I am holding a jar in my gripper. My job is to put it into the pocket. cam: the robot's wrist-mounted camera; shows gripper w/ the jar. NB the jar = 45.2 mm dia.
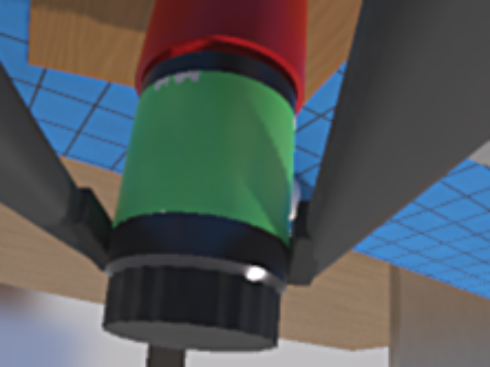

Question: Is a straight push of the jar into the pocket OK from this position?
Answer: Yes. It's lined up and straight, so slide it straight in.
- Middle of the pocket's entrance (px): (218, 93)
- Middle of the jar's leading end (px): (218, 96)
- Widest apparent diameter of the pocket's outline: 158 px
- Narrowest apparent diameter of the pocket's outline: 92 px
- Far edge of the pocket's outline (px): (213, 133)
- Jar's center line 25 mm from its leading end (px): (208, 171)
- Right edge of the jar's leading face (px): (288, 106)
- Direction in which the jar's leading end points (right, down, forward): [0.07, -0.96, 0.28]
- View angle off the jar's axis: 54°
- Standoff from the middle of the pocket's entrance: 1.4 mm
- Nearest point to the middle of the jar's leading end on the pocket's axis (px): (218, 97)
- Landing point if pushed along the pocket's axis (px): (219, 93)
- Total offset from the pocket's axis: 0.2 mm
